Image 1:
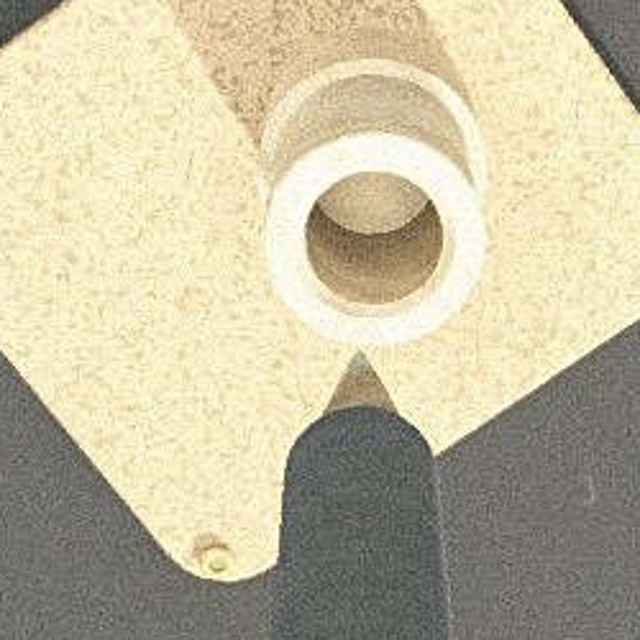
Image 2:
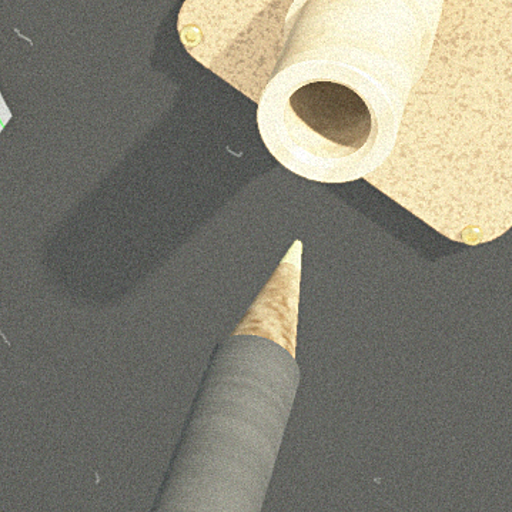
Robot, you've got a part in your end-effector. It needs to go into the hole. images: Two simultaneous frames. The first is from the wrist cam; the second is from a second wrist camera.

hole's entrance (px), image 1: (373, 241)
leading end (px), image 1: (359, 357)
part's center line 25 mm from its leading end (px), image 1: (360, 454)
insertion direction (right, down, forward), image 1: [-0.04, -0.26, 0.96]
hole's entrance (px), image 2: (325, 124)
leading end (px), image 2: (297, 243)
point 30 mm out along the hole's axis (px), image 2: (290, 221)
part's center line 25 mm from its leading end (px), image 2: (262, 345)
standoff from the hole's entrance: 35 mm
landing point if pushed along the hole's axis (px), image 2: (337, 130)
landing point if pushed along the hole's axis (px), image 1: (359, 255)
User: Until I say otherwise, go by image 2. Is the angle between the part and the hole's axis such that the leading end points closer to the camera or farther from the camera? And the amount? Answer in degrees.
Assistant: 0 degrees
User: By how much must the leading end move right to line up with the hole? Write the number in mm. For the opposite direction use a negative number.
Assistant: -2
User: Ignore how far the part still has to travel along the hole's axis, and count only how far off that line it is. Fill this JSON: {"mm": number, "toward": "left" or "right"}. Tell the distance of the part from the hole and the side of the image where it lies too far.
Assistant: {"mm": 2, "toward": "right"}
